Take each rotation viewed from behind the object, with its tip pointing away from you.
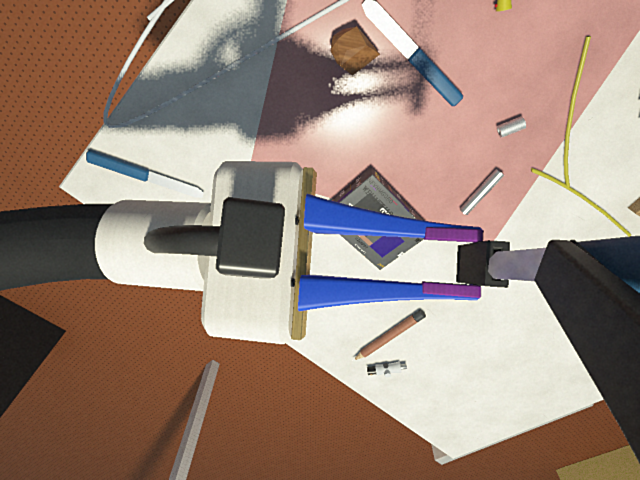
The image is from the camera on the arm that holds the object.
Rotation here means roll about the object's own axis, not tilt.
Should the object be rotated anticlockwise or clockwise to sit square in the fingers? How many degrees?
Anticlockwise, 4°
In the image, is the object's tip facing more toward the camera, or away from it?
Away
